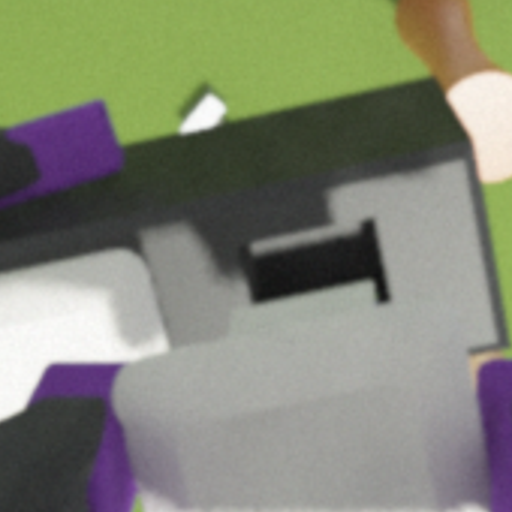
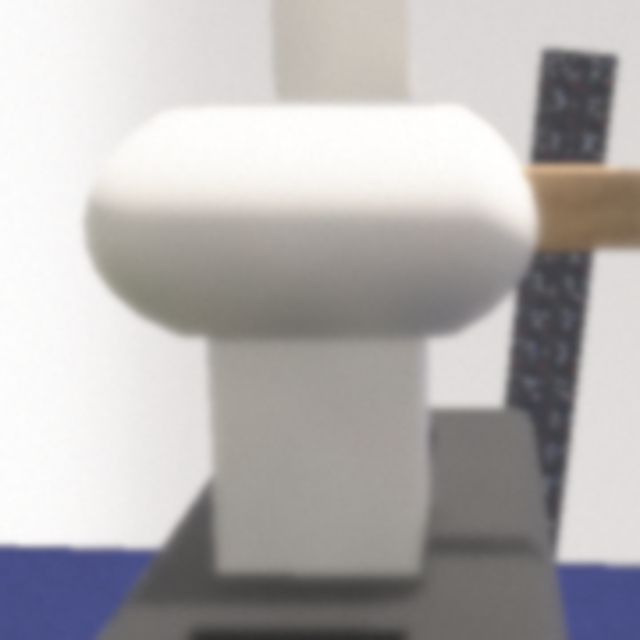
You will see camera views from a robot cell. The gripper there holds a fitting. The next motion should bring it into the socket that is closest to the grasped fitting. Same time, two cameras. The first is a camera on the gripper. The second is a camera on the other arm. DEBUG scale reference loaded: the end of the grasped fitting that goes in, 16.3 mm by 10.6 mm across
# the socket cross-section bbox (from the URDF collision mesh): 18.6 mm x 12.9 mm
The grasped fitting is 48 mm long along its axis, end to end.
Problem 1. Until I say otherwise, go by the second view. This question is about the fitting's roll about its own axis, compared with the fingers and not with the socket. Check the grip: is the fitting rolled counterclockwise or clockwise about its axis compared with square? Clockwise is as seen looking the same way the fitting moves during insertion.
Counterclockwise

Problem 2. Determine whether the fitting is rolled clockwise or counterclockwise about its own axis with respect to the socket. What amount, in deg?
0°

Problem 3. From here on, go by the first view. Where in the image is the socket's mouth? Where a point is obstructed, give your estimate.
[316, 278]

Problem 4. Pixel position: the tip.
[311, 337]

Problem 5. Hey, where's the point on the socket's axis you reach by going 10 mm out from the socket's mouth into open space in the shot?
[316, 298]

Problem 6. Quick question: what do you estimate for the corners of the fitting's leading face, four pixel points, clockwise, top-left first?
[236, 310], [368, 281], [385, 363], [256, 391]

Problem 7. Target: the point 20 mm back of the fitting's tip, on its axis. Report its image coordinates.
[312, 393]

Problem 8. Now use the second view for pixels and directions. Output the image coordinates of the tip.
[348, 100]

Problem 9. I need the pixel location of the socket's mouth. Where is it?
[360, 447]

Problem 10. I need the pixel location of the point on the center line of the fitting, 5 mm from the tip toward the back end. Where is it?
[346, 33]

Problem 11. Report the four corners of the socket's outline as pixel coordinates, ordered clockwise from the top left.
[298, 428], [435, 428], [430, 467], [278, 467]

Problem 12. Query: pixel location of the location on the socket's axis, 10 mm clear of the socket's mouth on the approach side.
[358, 330]

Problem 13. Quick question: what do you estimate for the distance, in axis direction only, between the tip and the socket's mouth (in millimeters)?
28.2

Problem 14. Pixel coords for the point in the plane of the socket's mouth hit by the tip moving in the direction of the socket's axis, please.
[354, 448]

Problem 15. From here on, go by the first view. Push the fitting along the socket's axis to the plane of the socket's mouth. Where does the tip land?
[311, 275]

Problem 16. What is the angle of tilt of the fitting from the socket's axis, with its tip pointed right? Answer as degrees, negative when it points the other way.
0
